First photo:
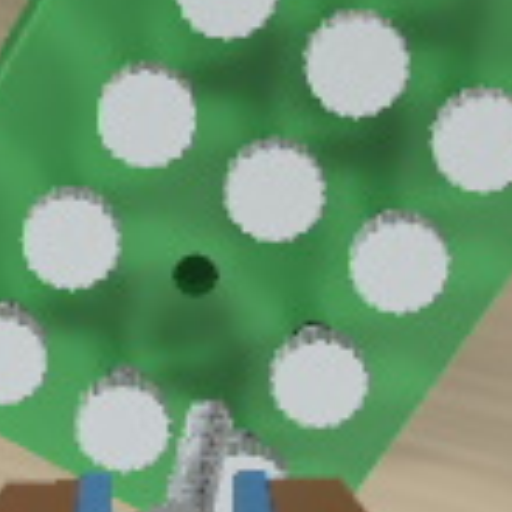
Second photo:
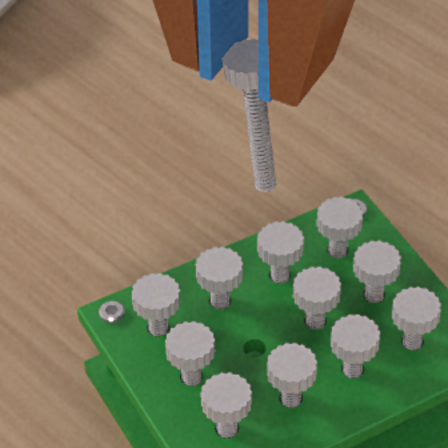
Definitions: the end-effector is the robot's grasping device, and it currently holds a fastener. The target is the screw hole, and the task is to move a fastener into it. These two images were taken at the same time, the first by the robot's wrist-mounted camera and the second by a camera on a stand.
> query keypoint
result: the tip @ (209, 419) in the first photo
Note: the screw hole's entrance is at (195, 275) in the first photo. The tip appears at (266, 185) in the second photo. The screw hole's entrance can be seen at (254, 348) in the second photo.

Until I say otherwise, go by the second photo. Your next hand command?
Swing the fastener's rear end 6° right and 3° towards the camera, pivoting on its tip. Shift the fastener 2.0 mm left and 2.6 mm towards the camera. Then slide it straight in.
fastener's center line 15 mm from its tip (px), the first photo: (191, 494)
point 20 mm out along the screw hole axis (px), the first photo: (198, 347)
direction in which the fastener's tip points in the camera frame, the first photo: [0.13, -0.44, 0.89]
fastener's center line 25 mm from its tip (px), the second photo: (252, 77)
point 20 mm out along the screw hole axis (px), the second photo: (254, 284)
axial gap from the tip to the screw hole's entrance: 44.6 mm
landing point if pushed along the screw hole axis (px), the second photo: (264, 338)
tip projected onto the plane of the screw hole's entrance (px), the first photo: (200, 245)
